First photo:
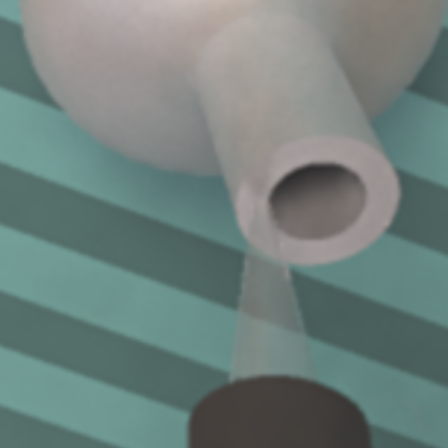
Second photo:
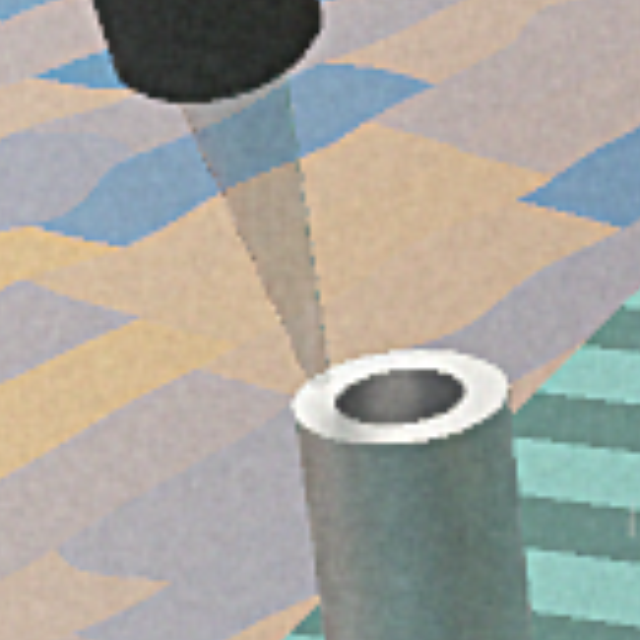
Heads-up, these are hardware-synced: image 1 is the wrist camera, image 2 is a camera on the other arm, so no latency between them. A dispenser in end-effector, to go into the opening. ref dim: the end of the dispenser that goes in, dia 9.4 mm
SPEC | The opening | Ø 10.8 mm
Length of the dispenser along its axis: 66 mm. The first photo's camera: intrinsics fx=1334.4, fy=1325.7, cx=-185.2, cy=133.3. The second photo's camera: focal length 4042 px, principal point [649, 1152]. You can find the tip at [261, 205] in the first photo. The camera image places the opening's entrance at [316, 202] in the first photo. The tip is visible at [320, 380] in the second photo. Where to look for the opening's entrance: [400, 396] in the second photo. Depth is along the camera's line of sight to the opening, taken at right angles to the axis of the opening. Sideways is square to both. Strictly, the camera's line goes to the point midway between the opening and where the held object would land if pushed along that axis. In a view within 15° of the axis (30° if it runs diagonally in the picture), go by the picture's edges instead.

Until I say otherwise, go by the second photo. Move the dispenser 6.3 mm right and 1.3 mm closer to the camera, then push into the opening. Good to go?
No. Tilt the dispenser's back end 8 degrees right and 9 degrees farther from the camera, pivoting on its tip. Then make that move, and push it straight in.
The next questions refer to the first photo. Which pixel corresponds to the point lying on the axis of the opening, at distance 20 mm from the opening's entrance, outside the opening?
[362, 312]
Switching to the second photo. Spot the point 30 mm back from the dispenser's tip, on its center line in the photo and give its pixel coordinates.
[223, 56]
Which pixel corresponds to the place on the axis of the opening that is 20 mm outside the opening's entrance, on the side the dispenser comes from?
[373, 162]
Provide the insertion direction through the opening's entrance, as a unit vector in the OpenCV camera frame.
[0.07, 0.81, 0.58]
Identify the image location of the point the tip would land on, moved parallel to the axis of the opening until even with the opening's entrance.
[322, 398]
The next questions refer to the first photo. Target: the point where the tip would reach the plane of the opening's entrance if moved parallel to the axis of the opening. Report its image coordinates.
[258, 197]
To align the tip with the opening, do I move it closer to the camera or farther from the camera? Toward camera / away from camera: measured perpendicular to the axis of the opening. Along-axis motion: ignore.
farther
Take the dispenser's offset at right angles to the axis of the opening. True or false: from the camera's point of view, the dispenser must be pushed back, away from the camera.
True
